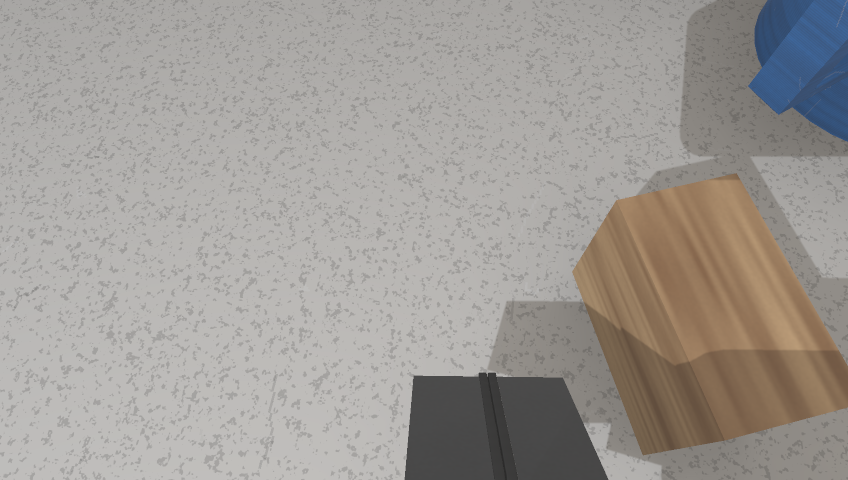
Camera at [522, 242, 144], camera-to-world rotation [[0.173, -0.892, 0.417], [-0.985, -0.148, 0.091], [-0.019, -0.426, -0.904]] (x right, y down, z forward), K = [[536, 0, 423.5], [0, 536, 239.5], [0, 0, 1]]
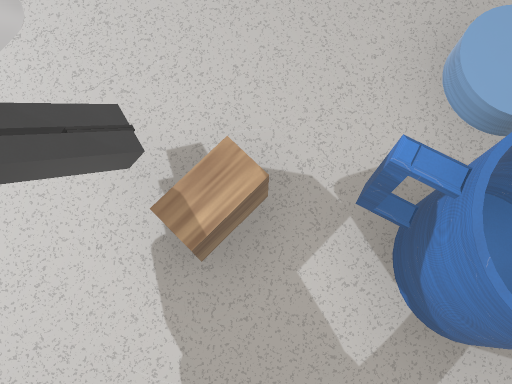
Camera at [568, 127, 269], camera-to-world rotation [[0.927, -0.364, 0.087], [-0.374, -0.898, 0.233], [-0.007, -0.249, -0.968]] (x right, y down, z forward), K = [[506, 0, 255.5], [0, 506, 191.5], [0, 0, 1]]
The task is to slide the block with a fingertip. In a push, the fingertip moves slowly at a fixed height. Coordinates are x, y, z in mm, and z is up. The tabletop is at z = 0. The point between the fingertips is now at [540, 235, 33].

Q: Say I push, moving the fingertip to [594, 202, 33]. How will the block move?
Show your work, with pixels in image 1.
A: The push goes from [485, 404] to [654, 193].
In image 1, it goes mostly up.
The center of mass is at [687, 322]. Projected to the push's height, it's at [710, 306].
The push's line passes left of the center of mass.
Pushing up, left of the center of mass, turns it clockwise.
Answer: It slides, and turns clockwise by about 30° (seen from above).

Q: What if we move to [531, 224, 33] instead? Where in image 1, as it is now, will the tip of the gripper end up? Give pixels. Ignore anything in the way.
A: [536, 462]

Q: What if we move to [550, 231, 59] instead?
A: [531, 318]
